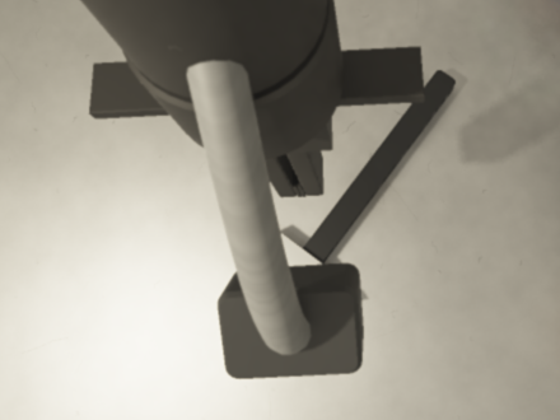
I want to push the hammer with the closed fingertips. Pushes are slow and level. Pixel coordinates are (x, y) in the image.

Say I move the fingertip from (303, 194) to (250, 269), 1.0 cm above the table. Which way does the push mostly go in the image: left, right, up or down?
down

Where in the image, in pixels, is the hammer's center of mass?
(312, 251)

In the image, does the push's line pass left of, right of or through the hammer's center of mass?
Left of it

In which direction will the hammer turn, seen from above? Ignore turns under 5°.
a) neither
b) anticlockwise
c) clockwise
b
